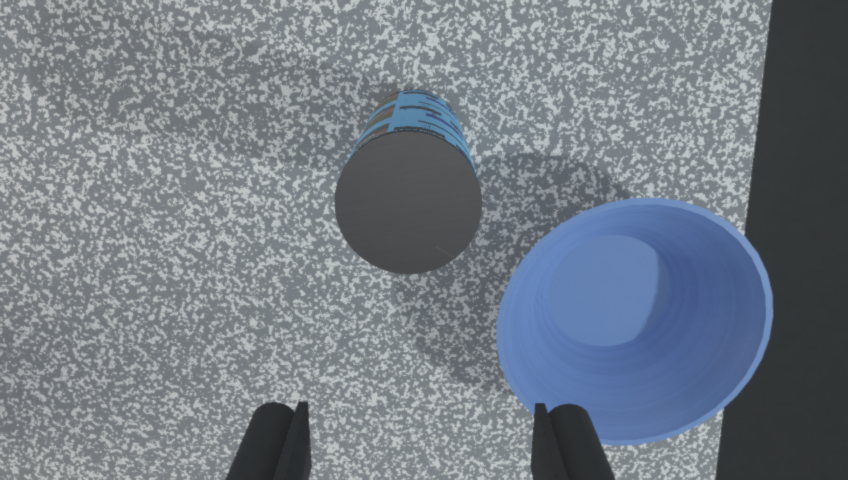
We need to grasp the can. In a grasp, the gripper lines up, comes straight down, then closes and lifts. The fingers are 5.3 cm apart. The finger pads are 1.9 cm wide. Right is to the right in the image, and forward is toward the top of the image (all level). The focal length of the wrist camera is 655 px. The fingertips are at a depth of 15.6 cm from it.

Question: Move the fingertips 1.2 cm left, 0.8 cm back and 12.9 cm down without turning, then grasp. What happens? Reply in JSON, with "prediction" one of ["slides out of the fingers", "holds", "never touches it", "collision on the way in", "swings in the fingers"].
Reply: {"prediction": "never touches it"}

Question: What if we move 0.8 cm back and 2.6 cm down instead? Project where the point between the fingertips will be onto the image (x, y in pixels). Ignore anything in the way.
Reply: (421, 403)

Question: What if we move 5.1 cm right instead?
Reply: (634, 434)
